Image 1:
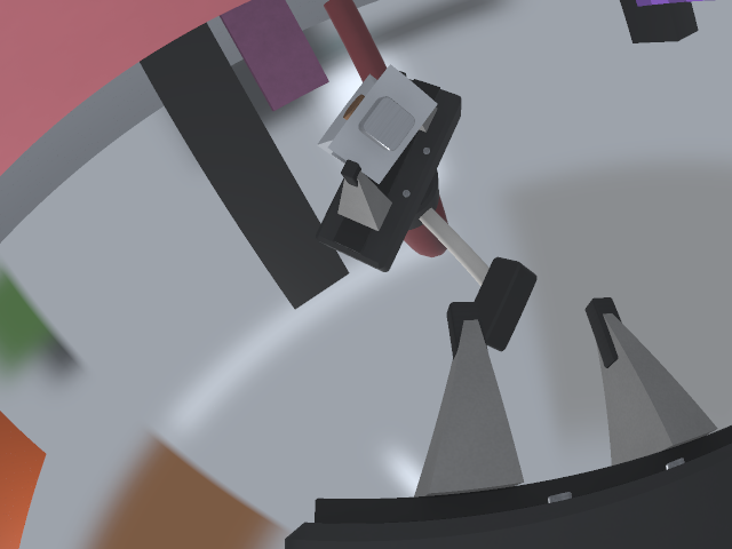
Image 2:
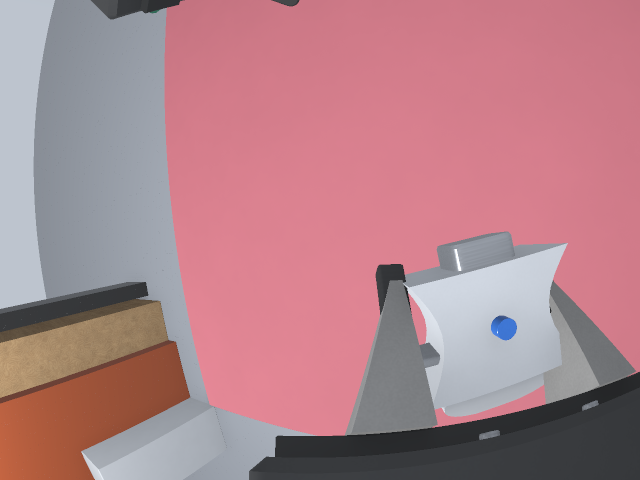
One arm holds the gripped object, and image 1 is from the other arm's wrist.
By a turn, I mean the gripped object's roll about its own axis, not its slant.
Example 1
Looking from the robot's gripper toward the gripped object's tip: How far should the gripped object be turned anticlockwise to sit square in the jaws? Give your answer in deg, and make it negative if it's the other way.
-5.8

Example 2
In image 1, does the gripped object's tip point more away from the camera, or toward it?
Toward
